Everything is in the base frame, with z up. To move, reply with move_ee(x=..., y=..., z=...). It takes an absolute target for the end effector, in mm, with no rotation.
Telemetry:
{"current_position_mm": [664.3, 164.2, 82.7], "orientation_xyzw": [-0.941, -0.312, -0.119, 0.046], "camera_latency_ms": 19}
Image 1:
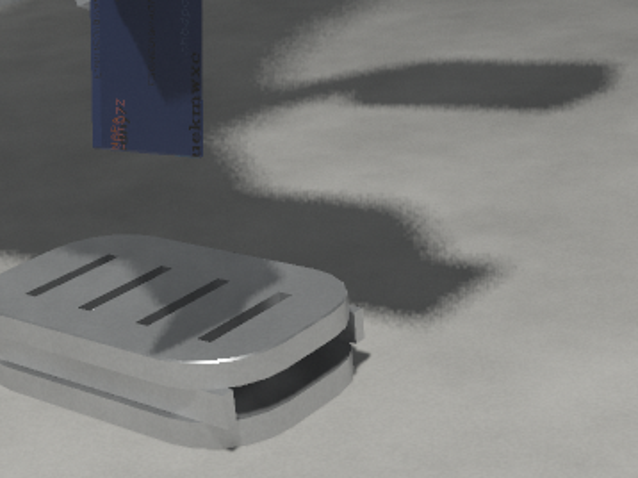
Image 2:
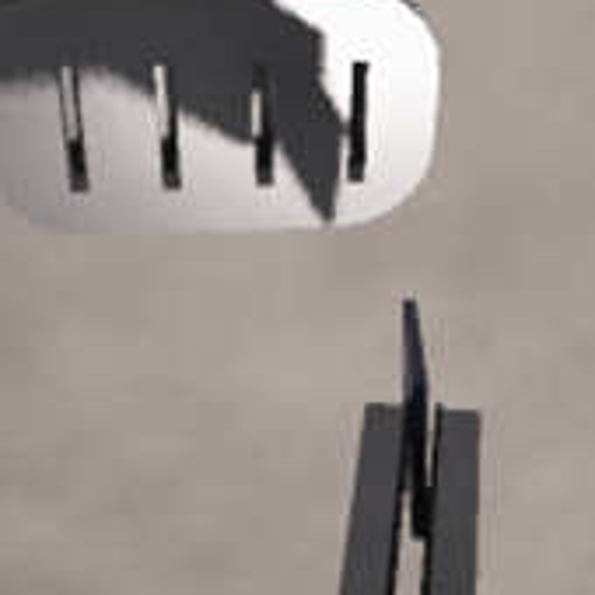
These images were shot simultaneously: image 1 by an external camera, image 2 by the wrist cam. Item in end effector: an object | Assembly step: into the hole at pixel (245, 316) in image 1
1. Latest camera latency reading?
19 ms

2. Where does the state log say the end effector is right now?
[664.3, 164.2, 82.7]
